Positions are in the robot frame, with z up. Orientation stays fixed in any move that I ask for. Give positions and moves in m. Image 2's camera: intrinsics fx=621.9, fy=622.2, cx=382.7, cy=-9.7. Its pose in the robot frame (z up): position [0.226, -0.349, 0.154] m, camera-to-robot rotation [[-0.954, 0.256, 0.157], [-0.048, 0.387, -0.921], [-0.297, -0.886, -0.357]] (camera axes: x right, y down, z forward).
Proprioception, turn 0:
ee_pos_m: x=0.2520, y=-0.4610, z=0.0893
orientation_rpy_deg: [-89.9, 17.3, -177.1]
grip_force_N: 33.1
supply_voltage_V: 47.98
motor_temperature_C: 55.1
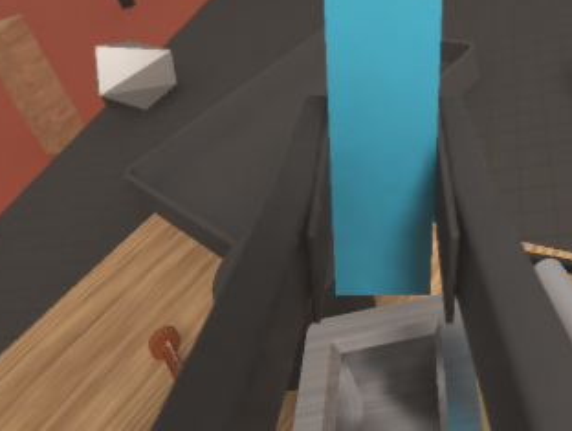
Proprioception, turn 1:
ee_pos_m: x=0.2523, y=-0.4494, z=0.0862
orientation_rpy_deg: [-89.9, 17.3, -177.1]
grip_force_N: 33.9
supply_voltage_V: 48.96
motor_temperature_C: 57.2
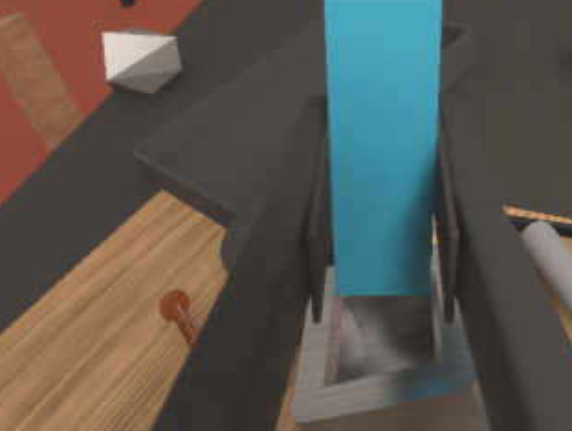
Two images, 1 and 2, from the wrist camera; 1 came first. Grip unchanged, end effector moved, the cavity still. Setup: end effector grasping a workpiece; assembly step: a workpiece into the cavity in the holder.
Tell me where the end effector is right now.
x=0.2523, y=-0.4494, z=0.0862
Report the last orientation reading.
[-89.9, 17.3, -177.1]
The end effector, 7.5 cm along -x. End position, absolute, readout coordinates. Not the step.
x=0.1773, y=-0.4494, z=0.0862
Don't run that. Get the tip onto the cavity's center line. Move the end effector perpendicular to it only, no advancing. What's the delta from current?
x=0.0039, y=0.0025, z=0.0000
